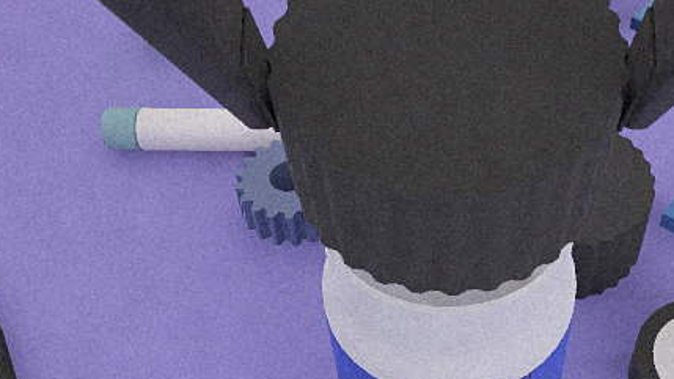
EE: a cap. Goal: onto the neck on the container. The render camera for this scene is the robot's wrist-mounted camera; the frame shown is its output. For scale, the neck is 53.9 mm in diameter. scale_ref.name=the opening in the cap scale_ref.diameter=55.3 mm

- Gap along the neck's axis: 17.5 mm
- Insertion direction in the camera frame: [0.01, 0.63, 0.78]
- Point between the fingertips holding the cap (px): (448, 106)
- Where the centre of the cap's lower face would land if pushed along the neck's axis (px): (448, 217)
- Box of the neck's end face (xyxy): [325, 120, 570, 306]
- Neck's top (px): (448, 205)
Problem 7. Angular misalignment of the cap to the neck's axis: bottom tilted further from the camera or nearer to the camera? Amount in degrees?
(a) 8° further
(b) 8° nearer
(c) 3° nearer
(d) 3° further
a
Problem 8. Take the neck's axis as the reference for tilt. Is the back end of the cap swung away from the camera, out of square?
No
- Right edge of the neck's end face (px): (570, 204)
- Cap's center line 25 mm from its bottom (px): (448, 70)
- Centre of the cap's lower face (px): (448, 158)
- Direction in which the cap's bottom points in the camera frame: [0.00, 0.52, 0.85]
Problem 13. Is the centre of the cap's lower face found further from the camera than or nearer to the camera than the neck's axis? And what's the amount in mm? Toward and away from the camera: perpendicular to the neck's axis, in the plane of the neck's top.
Nearer, 3.3 mm
